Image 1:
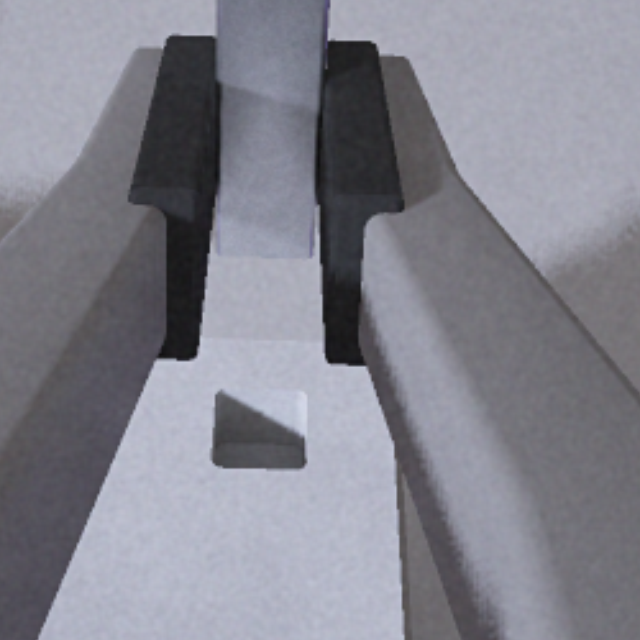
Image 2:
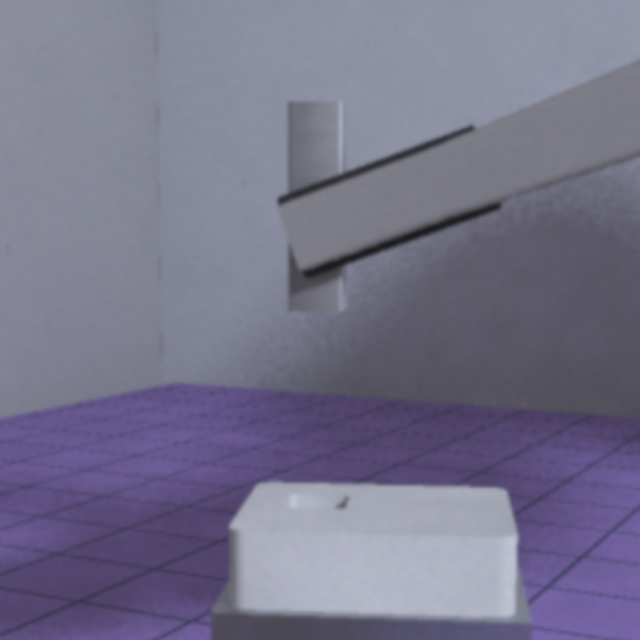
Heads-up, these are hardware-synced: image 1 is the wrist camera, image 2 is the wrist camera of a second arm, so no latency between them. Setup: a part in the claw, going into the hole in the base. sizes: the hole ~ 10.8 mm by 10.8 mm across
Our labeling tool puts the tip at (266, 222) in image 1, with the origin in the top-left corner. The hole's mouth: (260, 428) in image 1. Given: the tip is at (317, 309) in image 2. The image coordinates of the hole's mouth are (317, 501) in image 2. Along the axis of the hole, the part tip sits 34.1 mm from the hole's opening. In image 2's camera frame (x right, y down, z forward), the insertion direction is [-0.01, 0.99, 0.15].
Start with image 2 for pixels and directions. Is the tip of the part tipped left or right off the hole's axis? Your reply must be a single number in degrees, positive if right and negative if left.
0.0
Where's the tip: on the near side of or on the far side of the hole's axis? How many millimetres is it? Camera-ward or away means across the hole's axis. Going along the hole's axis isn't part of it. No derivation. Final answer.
near side, 0.1 mm
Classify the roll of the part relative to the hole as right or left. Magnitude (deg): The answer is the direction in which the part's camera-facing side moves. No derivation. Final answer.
0.0 degrees
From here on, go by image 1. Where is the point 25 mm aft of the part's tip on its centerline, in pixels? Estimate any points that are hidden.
(272, 26)
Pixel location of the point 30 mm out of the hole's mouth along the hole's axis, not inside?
(266, 250)
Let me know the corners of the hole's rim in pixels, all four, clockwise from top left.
(215, 387), (307, 390), (307, 470), (210, 467)
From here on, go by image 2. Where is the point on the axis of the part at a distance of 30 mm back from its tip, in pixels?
(318, 132)
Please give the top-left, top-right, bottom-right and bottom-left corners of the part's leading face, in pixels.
(287, 310), (293, 306), (346, 307), (342, 311)
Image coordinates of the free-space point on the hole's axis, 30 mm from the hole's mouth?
(318, 332)
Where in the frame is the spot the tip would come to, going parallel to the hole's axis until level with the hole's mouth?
(316, 501)
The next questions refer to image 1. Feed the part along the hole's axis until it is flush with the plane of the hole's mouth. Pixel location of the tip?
(259, 427)
